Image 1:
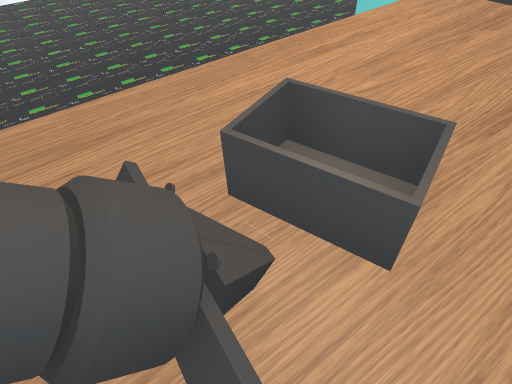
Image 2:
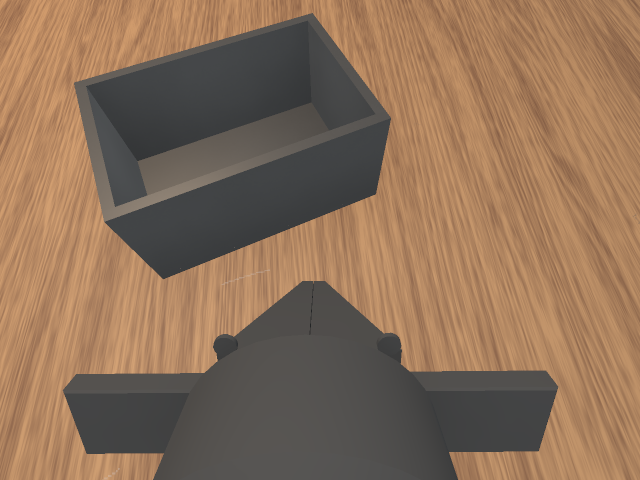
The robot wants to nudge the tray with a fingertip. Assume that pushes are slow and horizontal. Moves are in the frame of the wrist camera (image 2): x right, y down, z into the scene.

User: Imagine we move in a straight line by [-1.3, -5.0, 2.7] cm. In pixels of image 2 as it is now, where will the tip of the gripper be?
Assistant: [284, 174]

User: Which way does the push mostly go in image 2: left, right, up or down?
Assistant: up

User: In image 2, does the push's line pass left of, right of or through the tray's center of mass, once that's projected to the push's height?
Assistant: Right of it

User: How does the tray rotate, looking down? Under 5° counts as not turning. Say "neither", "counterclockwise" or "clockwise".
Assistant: counterclockwise

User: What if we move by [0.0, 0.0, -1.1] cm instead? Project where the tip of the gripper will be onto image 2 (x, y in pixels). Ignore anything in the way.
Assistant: [313, 308]

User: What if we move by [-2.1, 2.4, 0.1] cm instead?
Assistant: [254, 370]

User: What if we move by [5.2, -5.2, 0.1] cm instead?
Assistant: [459, 156]

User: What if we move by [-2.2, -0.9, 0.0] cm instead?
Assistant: [250, 276]

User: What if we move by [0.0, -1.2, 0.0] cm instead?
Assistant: [314, 269]
